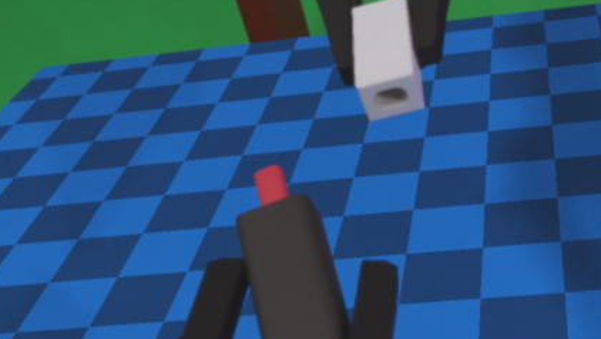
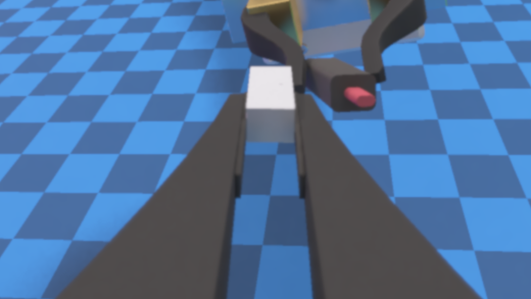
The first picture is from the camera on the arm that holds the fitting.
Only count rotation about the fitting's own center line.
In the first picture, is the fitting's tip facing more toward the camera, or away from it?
Away
